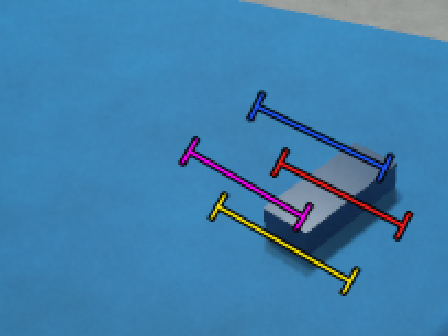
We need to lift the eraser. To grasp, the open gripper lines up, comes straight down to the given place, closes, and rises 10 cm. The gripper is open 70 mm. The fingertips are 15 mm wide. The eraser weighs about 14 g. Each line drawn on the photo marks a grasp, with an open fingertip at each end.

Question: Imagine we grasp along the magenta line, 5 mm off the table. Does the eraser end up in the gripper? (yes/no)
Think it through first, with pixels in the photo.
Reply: Open fingertips: (189, 151) and (303, 216)
Way in: a finger hits the eraser at (315, 194).
Answer: no
